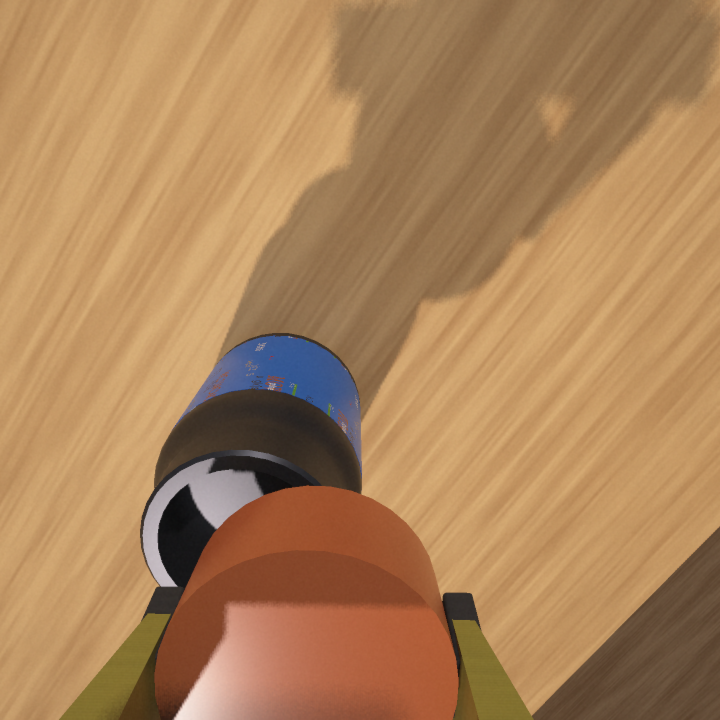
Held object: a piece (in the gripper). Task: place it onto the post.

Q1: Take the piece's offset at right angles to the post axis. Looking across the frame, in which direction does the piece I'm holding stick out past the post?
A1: To the right.
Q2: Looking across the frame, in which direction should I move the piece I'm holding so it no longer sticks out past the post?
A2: To the left.
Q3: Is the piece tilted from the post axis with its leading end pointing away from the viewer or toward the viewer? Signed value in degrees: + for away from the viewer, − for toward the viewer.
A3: 6
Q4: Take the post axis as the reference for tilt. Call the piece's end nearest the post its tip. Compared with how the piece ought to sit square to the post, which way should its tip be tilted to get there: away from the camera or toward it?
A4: Toward it
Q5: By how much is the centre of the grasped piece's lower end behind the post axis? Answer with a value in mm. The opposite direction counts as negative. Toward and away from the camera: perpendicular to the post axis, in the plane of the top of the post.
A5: 1
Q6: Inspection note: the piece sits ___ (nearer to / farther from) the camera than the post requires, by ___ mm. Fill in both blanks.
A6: Farther from, 1 mm
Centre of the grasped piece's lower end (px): (315, 599)
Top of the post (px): (242, 545)
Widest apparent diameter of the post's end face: 199 px
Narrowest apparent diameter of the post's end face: 169 px
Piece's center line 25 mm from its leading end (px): (307, 684)
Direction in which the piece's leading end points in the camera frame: [-0.01, -0.21, 0.98]
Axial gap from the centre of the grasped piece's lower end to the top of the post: 13 mm
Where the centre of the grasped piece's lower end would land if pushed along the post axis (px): (318, 562)
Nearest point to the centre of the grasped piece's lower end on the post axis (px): (232, 581)
